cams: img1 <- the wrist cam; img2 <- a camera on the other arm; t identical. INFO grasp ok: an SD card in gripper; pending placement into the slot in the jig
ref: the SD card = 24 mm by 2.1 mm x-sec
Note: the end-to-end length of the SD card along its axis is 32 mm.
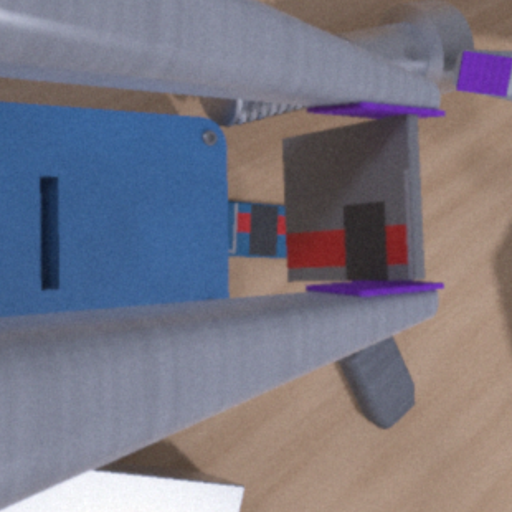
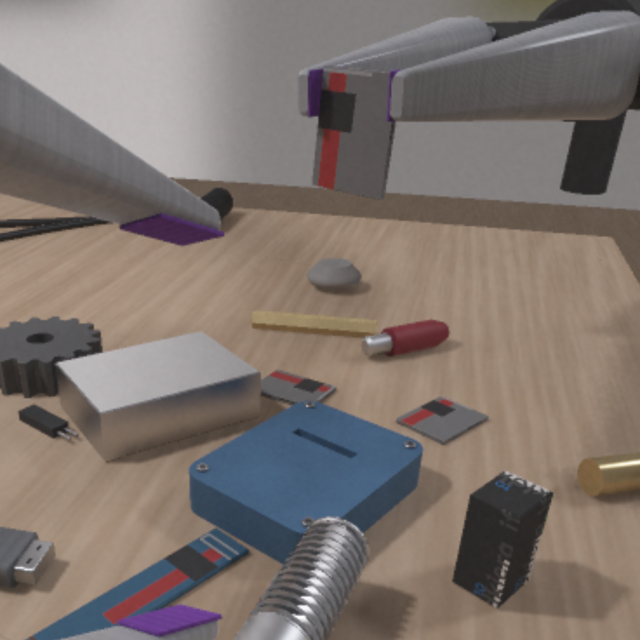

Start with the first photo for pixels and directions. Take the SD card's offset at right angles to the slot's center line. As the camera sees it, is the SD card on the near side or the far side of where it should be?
the far side
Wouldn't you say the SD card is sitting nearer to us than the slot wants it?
No
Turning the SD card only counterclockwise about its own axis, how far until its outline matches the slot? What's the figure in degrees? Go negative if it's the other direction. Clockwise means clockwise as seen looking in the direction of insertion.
0
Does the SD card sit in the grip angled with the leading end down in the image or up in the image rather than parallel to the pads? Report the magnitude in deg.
Down, 4°
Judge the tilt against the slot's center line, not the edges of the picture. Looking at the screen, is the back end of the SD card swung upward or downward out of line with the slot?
upward
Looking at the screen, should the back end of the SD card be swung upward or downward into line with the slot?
downward
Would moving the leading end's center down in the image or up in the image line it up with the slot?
Down
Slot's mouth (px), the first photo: [49, 232]
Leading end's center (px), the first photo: [289, 210]
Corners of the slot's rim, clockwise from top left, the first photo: [39, 176], [58, 176], [59, 289], [40, 290]
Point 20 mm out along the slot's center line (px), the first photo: [89, 232]
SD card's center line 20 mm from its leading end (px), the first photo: [364, 201]
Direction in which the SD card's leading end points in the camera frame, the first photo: [-0.71, 0.07, 0.70]
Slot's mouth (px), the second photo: [324, 442]
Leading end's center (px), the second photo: [346, 192]
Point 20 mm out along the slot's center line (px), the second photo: [328, 393]
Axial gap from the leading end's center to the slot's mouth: 0.088 m
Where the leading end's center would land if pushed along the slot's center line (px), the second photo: [326, 449]
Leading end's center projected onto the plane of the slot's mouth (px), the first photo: [62, 219]
